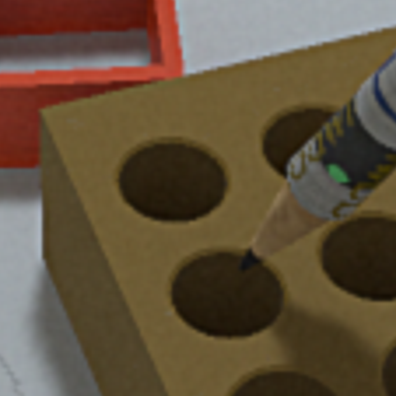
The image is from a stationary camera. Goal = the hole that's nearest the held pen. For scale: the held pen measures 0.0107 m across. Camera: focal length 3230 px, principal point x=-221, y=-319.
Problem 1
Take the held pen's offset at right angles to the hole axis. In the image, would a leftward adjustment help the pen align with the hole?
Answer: Yes
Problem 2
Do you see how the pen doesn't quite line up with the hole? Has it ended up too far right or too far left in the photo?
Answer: It's ended up too far right.
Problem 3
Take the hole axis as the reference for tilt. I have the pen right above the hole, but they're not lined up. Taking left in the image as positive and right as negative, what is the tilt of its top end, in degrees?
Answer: -28°
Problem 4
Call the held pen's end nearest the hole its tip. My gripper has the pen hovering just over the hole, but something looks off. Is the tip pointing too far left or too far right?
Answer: Too far left.
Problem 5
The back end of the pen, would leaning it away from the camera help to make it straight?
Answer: Yes
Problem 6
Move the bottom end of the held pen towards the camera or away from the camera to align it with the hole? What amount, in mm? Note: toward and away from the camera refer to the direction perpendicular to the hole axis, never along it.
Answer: Towards, 2.9 mm
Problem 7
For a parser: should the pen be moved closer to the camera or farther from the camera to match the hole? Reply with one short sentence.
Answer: It should be moved closer to the camera.
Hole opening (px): x=227, y=292
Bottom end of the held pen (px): x=241, y=268
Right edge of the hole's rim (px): x=284, y=295
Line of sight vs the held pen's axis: 45 degrees
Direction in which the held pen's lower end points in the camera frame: [-0.40, 0.63, 0.66]
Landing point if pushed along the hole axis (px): x=241, y=277
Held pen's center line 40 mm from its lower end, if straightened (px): x=249, y=68
